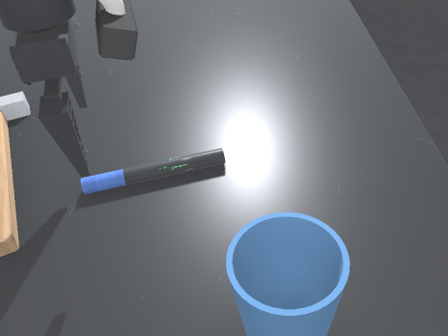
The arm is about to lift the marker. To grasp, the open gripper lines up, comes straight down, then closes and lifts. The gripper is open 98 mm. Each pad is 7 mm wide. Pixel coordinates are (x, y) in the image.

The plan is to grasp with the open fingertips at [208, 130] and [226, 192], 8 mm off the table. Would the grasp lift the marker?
Yes.
